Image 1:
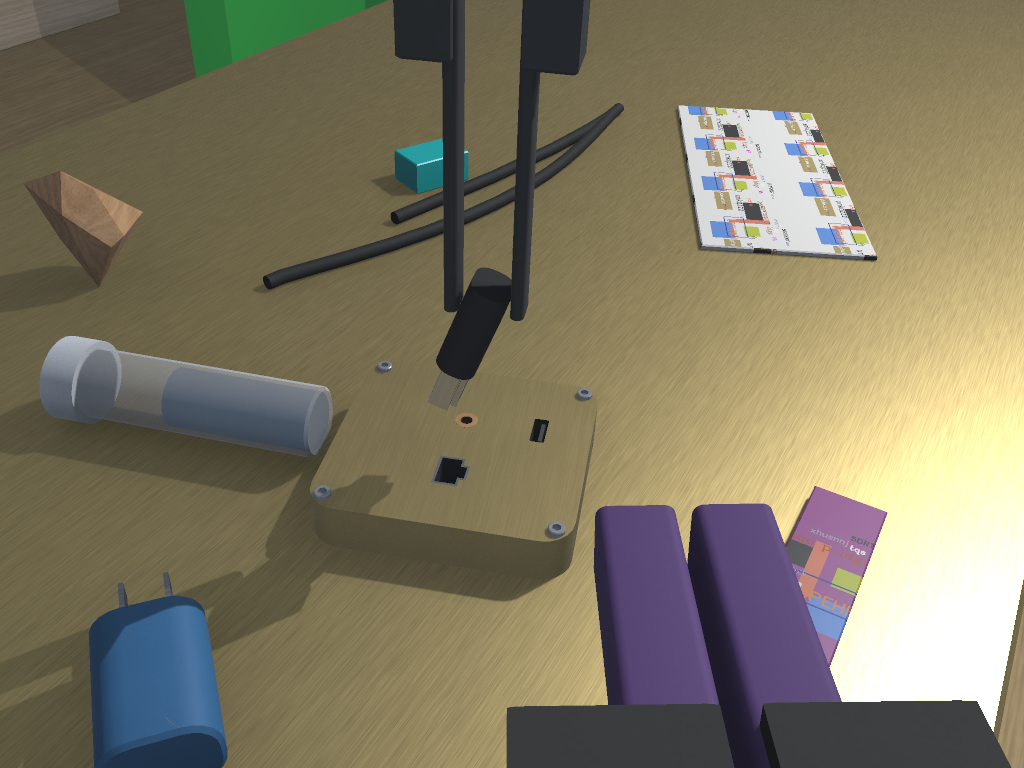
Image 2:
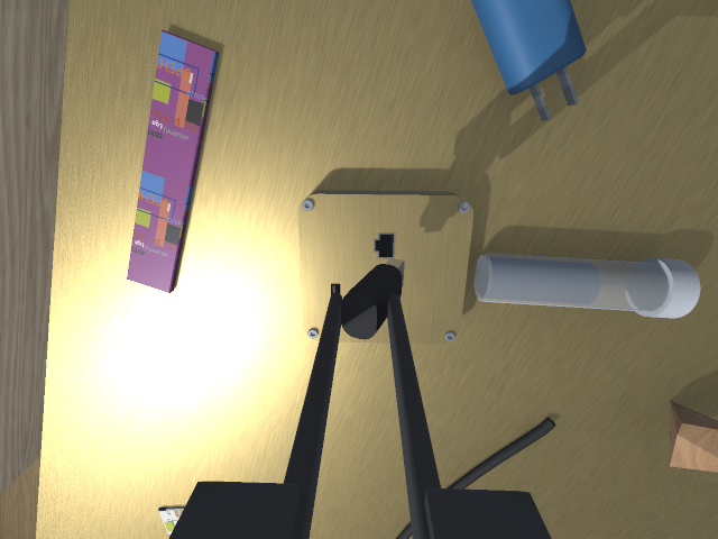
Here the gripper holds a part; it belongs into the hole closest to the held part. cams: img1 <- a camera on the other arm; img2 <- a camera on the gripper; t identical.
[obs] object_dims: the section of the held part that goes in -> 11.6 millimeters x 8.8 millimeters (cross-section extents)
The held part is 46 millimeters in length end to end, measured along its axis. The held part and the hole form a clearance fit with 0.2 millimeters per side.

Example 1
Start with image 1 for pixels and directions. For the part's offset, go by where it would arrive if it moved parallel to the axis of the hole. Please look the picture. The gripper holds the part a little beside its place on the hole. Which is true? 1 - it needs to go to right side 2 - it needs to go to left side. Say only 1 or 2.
1
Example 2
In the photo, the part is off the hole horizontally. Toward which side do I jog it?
The right side
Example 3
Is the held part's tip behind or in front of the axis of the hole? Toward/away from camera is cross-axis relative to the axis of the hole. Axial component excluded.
Behind
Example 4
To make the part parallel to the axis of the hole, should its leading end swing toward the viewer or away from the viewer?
Toward
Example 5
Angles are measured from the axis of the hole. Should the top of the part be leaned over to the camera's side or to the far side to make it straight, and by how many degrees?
To the far side, 4 degrees.
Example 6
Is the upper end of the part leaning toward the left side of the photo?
No
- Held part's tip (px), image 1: (441, 396)
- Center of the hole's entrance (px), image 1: (448, 470)
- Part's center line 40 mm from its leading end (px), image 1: (485, 301)
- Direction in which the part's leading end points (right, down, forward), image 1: [-0.37, 0.71, 0.59]
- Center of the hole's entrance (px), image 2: (386, 245)
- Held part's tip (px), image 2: (396, 271)
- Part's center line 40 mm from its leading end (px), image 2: (365, 308)
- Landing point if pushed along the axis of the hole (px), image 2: (392, 254)
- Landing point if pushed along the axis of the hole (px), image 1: (442, 460)
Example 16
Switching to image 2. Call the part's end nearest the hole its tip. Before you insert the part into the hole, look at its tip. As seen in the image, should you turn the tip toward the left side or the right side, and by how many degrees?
The left side, 20 degrees
